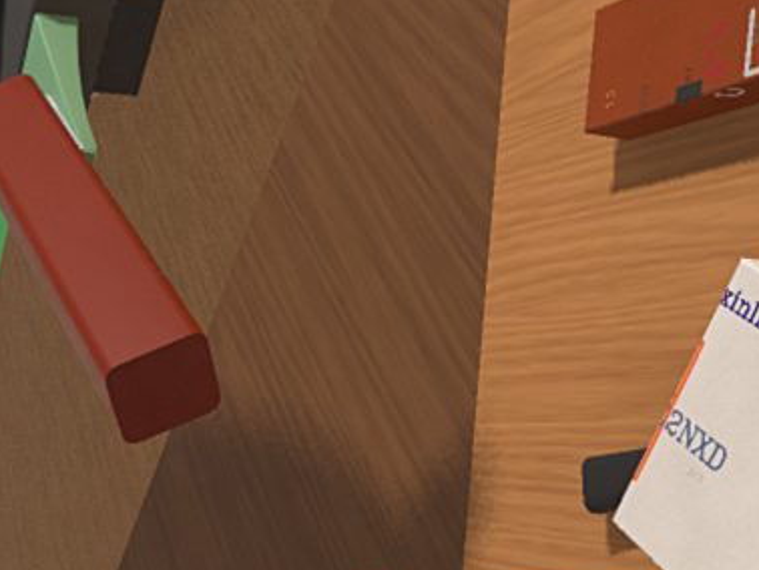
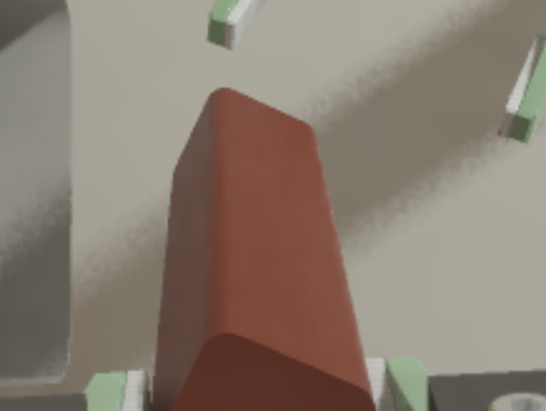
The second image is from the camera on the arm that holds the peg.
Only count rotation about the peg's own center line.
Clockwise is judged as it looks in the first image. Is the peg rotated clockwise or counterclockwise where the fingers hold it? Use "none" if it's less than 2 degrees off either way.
counterclockwise
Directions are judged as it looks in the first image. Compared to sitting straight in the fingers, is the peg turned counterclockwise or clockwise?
counterclockwise
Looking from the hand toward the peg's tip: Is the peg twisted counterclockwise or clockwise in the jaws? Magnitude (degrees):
28 degrees clockwise
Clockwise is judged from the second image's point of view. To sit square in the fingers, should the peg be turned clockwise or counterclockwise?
counterclockwise
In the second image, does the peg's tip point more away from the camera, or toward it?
away
